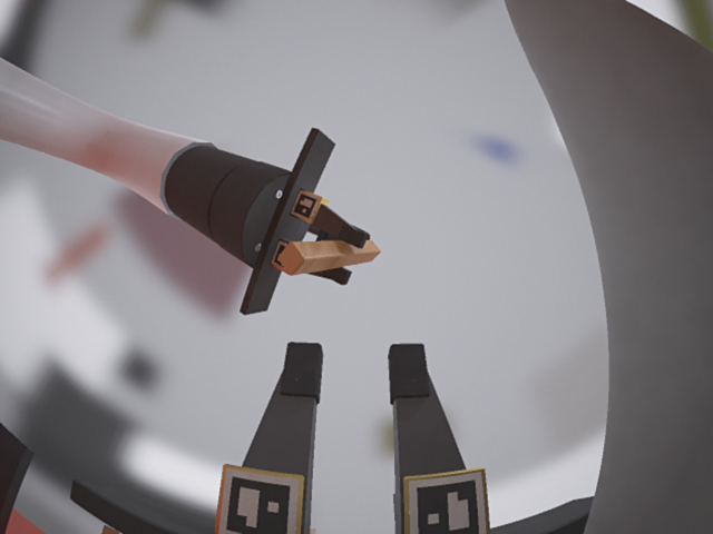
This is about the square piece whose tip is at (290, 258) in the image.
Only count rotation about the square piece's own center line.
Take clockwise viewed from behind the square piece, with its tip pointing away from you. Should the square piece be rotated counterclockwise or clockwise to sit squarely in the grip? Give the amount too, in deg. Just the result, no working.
Clockwise, 24°
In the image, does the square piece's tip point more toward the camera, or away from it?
Toward
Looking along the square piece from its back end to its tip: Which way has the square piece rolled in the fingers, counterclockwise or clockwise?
Counterclockwise
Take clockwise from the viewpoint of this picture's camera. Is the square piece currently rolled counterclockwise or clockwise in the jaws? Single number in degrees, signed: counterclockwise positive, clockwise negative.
-24
